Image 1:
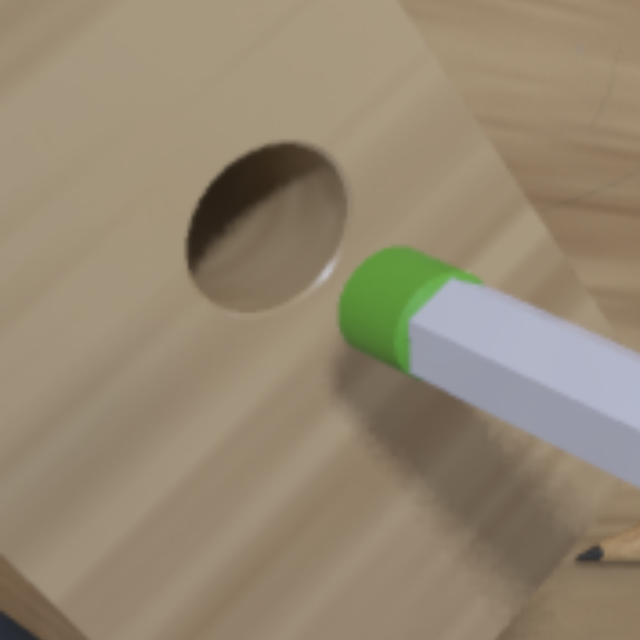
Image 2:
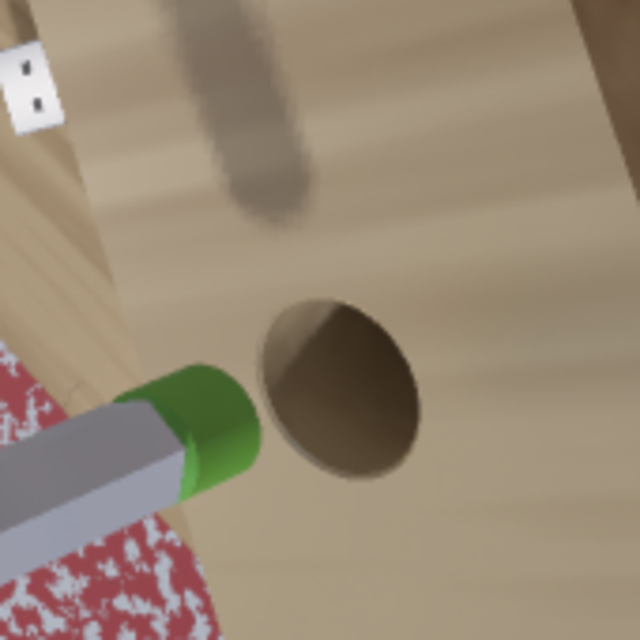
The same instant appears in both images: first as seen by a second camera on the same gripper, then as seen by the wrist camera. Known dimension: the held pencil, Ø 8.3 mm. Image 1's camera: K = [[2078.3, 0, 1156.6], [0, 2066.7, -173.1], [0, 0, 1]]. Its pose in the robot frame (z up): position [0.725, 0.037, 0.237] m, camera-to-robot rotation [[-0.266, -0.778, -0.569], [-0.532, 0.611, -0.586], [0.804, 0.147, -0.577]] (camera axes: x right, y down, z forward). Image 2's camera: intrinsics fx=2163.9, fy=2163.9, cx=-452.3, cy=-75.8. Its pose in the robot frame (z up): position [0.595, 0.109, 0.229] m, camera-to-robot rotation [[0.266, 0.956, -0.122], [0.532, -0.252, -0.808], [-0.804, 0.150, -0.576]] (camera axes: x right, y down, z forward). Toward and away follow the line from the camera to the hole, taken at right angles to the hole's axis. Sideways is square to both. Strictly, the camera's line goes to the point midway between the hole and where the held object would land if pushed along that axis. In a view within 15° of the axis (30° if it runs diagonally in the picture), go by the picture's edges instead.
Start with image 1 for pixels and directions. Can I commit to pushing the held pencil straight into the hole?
Yes. It's lined up and straight, so slide it straight in.
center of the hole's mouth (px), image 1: (271, 229)
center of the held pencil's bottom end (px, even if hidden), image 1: (379, 295)
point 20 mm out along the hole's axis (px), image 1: (422, 298)
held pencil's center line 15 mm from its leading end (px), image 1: (502, 353)
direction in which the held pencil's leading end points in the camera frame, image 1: [-0.80, -0.15, 0.58]
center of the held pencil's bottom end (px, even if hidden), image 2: (221, 416)
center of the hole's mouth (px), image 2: (335, 387)
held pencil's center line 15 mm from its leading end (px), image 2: (85, 476)
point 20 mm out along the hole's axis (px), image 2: (169, 463)
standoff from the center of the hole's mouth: 13.9 mm
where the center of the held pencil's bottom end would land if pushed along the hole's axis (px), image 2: (334, 365)
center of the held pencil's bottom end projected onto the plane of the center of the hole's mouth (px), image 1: (277, 248)
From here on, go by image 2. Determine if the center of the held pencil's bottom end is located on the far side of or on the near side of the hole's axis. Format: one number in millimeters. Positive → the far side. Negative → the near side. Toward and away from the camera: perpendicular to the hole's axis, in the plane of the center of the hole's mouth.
-0.9
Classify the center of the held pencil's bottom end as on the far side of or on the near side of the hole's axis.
near side
